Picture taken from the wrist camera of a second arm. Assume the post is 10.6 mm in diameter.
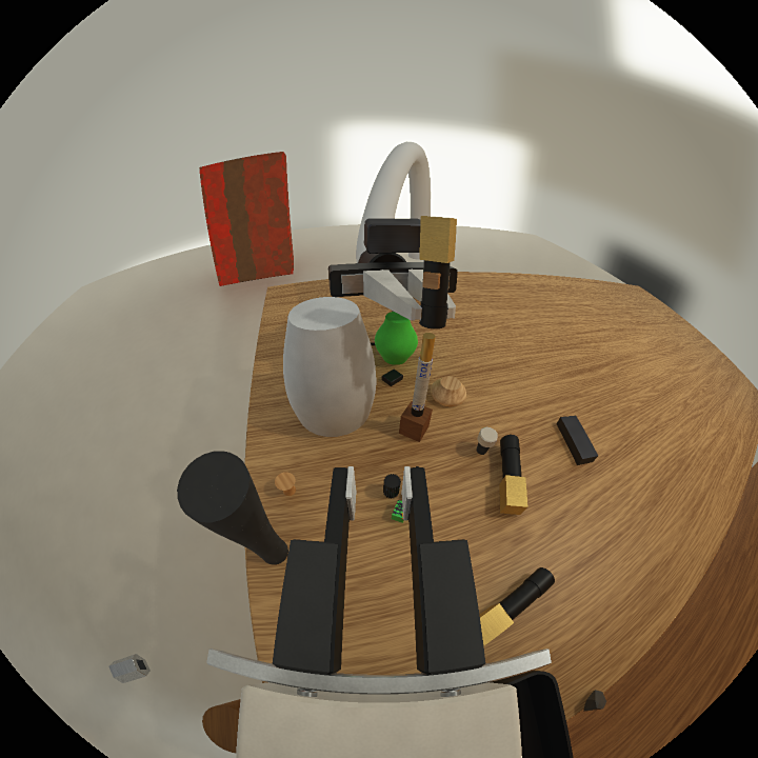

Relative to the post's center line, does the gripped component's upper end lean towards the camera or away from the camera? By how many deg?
8° away

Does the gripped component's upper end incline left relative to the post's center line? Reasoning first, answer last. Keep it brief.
Leading end at (432, 324)
50 mm back along its center line: (436, 263)
If it were straight, that would be at (440, 265)
The difference has a component of 3.6 px left
At about 1.35 px/mm, that's 3.6 / 1.35 = 2.7 mm
Its upper end leans asin(2.7 / 50) = 3° that way, so its leading end points right
So: Yes

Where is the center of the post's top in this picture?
(429, 335)

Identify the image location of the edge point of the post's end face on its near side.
(428, 339)

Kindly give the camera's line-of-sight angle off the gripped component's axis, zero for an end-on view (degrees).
69

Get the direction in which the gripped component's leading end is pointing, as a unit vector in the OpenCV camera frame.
[0.00, 0.85, 0.53]

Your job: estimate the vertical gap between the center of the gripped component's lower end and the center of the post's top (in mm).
13.7

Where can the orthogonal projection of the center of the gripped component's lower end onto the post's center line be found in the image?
(431, 321)

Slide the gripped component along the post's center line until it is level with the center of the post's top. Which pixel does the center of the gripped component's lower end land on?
(430, 338)
